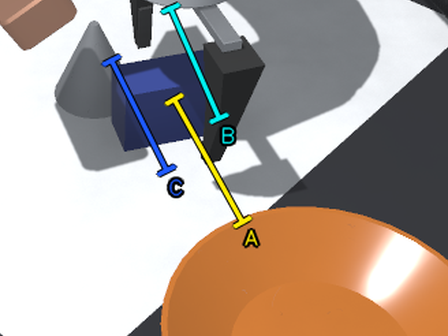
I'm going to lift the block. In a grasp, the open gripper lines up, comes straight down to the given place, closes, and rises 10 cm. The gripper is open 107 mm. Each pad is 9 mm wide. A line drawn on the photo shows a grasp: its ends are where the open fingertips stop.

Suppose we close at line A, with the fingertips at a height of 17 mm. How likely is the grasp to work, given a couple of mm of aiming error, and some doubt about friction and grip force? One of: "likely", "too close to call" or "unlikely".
unlikely
